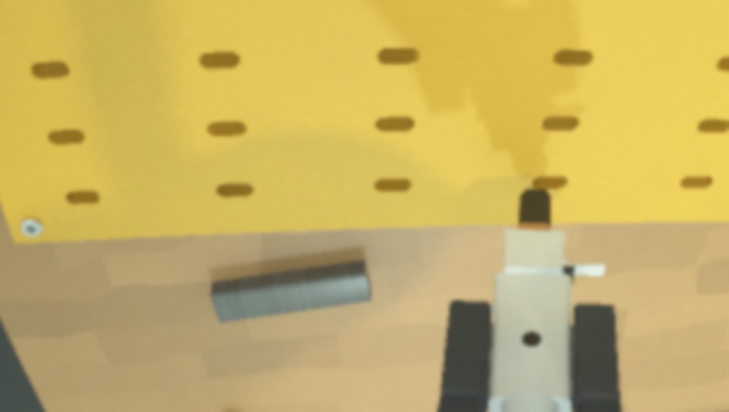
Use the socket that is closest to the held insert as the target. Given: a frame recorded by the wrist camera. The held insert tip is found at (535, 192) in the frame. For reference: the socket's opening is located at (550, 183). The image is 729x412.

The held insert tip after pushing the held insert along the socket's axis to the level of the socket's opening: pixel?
(533, 180)
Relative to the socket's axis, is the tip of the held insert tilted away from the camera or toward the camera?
Away
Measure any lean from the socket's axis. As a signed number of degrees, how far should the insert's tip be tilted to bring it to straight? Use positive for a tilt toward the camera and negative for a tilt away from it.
+7°
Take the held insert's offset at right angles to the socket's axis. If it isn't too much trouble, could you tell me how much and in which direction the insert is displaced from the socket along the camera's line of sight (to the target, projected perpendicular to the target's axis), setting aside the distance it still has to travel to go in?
2 mm toward the camera
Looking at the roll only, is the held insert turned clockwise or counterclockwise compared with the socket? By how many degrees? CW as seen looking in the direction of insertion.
5 deg counterclockwise
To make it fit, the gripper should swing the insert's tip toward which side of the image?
Left
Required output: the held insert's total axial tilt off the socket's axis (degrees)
11
